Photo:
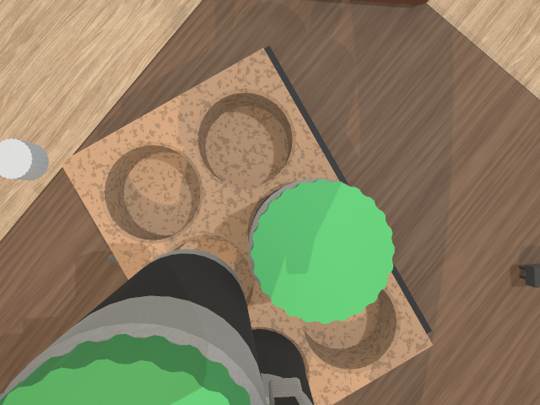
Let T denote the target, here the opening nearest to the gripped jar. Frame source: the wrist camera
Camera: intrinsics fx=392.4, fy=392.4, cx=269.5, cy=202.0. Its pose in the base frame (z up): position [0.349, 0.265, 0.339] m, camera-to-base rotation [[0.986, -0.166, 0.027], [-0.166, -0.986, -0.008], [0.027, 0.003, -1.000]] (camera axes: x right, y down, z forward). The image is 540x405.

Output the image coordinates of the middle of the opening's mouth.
(205, 285)
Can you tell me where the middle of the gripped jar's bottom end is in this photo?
(187, 306)
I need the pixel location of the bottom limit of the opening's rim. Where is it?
(205, 333)
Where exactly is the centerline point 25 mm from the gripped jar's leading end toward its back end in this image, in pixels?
(182, 321)
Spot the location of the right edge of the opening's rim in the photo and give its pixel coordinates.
(253, 285)
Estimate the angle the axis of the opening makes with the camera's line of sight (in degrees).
14
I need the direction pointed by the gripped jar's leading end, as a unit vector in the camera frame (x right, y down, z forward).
[-0.11, -0.01, 0.99]
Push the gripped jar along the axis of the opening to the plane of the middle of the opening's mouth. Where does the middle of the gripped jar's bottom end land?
(201, 285)
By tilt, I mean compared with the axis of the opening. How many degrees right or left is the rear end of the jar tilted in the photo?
5° right.
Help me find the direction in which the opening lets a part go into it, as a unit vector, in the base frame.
[0.00, 0.00, -1.00]
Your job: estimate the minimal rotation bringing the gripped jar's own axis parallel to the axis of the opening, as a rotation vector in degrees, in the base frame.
[-1, -5, 0]
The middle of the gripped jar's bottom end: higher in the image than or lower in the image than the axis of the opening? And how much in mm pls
0.2 mm lower
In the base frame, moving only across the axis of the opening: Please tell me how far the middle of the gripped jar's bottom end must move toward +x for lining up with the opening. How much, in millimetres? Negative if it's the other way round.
2.5
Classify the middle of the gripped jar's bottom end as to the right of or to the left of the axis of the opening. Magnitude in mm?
2.5 mm left
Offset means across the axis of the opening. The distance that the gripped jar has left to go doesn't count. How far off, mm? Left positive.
2.5 mm
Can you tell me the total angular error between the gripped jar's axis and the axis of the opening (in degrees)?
5
